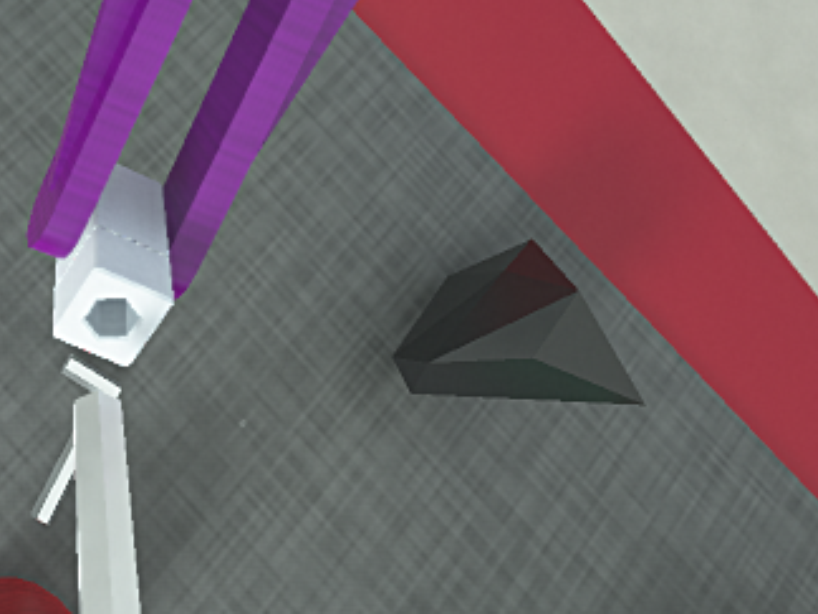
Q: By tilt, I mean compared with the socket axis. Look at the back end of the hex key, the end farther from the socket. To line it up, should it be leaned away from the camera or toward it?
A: Away

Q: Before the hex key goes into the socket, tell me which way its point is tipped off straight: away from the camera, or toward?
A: Away

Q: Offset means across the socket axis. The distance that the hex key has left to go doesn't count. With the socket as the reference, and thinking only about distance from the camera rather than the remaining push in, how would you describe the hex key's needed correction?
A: Closer to the camera

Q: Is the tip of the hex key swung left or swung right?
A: It's swung left.

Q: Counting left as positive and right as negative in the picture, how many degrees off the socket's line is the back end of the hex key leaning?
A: -3°

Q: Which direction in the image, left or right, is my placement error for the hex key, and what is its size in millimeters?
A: Left, 2 mm
